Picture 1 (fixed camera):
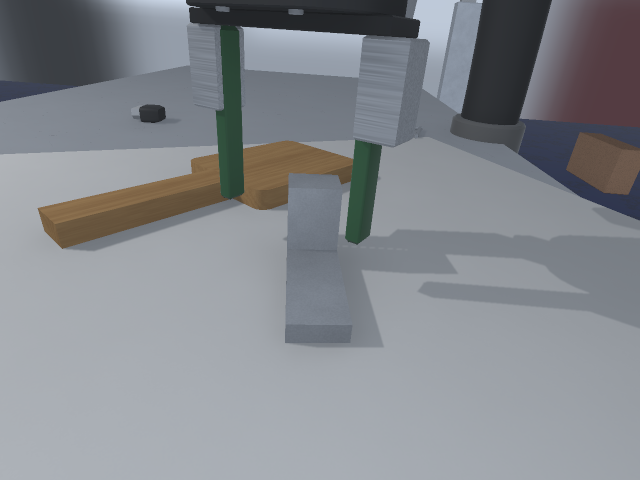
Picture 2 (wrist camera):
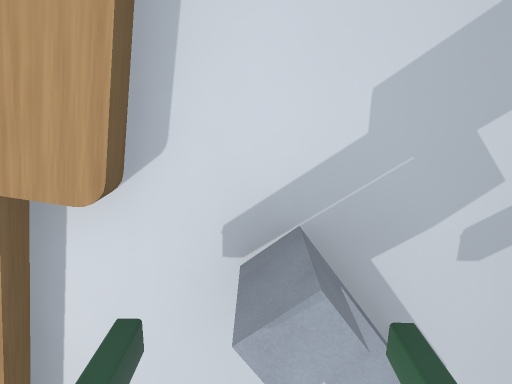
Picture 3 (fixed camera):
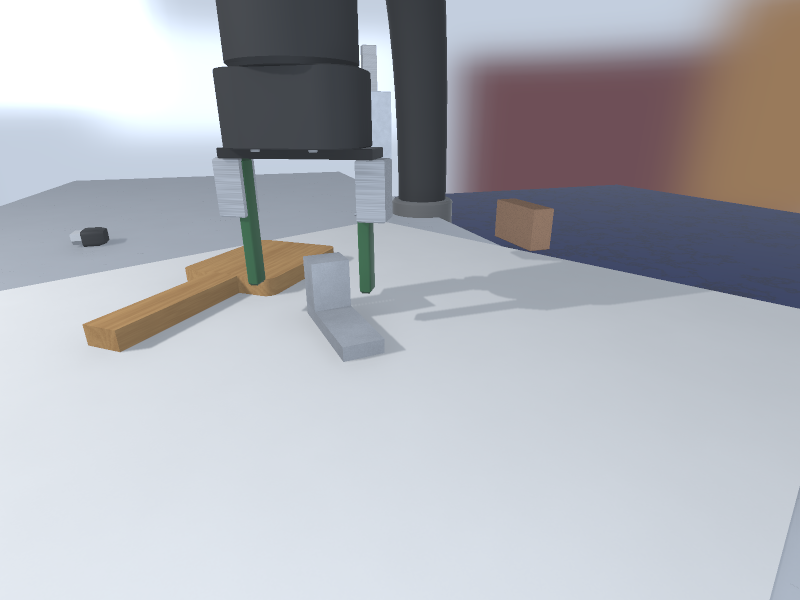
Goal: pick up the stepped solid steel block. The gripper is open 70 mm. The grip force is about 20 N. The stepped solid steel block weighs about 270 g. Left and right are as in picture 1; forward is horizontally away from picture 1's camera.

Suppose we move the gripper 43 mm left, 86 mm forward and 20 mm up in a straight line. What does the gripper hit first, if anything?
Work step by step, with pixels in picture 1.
Path of the gripper's tip: (289, 216) to (233, 131)
Height above the table: 23 mm to 44 mm
After 13 mm, a finger hits the stepped solid steel block at (339, 215).
Answer: The stepped solid steel block
